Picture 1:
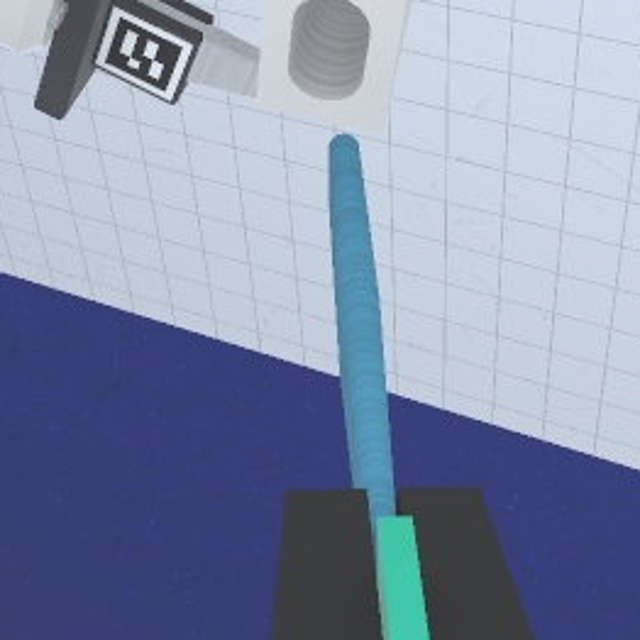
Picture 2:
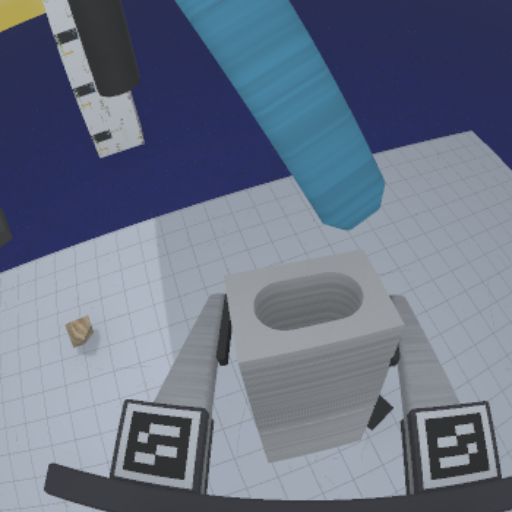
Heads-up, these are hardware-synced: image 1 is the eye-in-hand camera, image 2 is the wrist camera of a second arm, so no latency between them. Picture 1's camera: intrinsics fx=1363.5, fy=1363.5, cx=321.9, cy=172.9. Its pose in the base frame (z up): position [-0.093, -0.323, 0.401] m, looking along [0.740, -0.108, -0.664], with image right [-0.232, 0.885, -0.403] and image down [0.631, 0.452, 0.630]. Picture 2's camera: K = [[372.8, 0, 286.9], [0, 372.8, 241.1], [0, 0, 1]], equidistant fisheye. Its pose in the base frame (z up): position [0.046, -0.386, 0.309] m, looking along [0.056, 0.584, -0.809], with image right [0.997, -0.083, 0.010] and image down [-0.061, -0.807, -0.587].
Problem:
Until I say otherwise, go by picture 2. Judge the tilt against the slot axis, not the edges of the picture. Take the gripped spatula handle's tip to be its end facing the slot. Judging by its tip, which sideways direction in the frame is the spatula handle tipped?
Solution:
Right
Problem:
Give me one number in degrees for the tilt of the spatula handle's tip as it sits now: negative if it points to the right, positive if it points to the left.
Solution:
-28°
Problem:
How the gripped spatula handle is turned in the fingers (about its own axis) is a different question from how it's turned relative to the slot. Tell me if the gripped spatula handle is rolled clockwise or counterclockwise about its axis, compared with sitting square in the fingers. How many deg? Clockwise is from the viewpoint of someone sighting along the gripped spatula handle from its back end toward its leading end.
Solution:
0°
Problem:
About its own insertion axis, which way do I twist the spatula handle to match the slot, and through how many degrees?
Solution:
Clockwise, through 8 degrees.
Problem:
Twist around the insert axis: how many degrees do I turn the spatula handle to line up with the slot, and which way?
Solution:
8°, clockwise
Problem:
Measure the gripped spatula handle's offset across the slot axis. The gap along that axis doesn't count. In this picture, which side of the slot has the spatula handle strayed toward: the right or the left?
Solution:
It has strayed toward the right.
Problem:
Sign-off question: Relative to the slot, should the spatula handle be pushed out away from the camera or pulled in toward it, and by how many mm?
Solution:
In toward the camera, 9.9 mm
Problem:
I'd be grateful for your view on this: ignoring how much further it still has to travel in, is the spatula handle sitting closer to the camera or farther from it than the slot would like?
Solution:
farther
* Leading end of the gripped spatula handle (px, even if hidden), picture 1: (343, 167)
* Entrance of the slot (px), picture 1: (328, 49)
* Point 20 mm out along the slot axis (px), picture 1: (303, 136)
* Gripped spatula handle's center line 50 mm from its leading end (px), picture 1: (356, 306)
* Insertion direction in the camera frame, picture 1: [0.18, -0.70, 0.69]
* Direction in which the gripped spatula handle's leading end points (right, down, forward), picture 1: [-0.02, -0.34, 0.94]
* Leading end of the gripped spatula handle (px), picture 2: (361, 216)
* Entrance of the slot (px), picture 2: (309, 299)
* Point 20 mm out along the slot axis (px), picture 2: (309, 215)
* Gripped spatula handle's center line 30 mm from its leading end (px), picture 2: (281, 74)
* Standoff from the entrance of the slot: 13.1 mm
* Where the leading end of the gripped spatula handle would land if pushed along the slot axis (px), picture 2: (355, 266)
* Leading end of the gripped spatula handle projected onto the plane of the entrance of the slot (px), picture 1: (356, 111)
